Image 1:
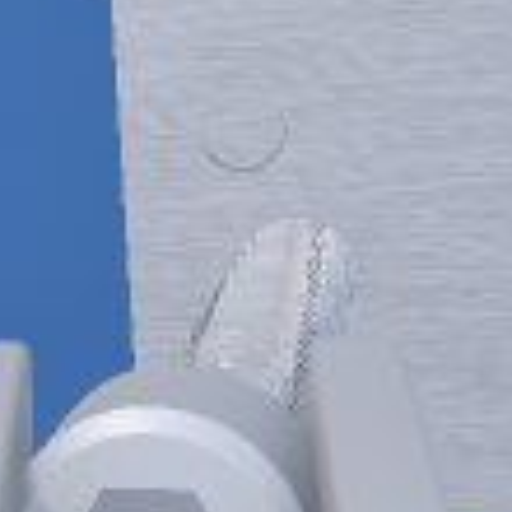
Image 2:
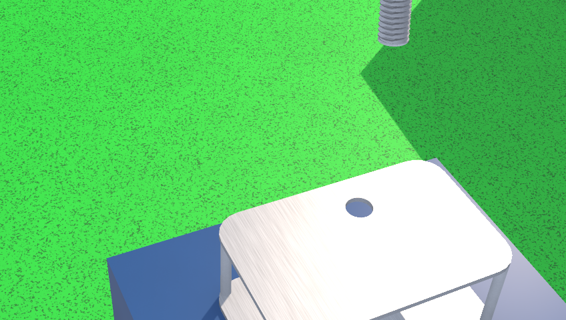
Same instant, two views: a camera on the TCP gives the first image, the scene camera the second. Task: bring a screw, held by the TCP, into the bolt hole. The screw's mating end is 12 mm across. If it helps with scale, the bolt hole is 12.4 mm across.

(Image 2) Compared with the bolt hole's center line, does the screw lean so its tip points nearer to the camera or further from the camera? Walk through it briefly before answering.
If it were straight, the screw would be seen about 56° from end-on
It's seen about 67° from end-on
Its tail end leans 67 - 56 = 11° further from the camera, so its tip points nearer to the camera
Final answer: Nearer

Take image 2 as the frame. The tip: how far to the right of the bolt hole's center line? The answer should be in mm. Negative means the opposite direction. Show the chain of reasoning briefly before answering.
Tip at (393, 40), bolt hole at (359, 207)
Gap along the axis ≈ 88.5 mm
Pushed straight in, it lands at (366, 208)
Its miss has a component of 7.0 px to the right
Scale that way ≈ 2.29 px/mm
Offset = 7.0 / 2.29 = 3.1 mm
Final answer: 3.1

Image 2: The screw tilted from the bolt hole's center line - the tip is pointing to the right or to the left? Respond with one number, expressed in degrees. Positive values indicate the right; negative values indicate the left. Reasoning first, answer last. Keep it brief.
Tip at (393, 40)
10 mm back along its center line: (394, 15)
If it were straight, that would be at (396, 17)
The difference has a component of 2.2 px to the left
At about 2.76 px/mm, that's 2.2 / 2.76 = 0.8 mm
Its tail end leans asin(0.8 / 10) = 5° that way, so its tip points to the right
Final answer: 5
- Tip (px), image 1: (299, 274)
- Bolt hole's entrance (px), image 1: (243, 131)
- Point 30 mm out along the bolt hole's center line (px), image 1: (253, 174)
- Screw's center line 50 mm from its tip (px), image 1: (215, 440)
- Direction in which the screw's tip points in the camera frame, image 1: [0.18, -0.19, 0.97]
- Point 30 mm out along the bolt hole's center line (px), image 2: (367, 156)
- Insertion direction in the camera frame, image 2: [-0.05, 0.74, 0.67]
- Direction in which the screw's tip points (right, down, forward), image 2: [0.00, 0.85, 0.52]
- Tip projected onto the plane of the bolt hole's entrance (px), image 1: (254, 113)
